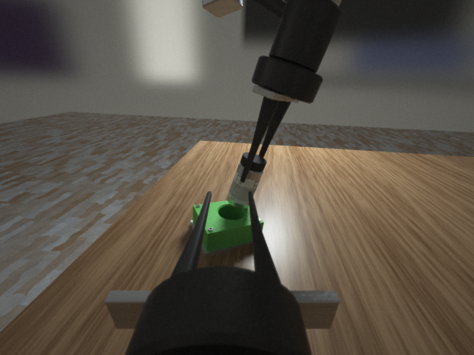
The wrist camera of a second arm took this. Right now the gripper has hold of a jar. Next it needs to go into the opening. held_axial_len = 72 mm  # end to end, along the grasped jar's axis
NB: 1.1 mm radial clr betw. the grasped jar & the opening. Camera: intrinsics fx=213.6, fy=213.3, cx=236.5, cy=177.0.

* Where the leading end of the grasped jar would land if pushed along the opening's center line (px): [237, 205]
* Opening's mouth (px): [231, 211]
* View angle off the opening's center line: 58°
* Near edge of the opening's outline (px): [230, 218]
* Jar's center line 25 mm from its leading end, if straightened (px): [239, 186]
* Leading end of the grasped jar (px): [237, 202]
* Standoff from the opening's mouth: 6.0 mm
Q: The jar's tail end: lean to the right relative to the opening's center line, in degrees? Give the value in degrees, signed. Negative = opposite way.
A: 12
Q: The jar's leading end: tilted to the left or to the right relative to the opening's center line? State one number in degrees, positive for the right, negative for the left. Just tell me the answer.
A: -12
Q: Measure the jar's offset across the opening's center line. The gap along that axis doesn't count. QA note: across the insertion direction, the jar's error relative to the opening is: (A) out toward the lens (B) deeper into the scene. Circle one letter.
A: B
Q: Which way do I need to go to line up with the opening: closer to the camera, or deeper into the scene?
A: Closer to the camera.
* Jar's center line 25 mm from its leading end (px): [243, 187]
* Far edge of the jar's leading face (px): [238, 196]
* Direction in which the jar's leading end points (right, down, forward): [-0.31, 0.85, 0.43]
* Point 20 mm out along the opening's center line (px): [232, 198]
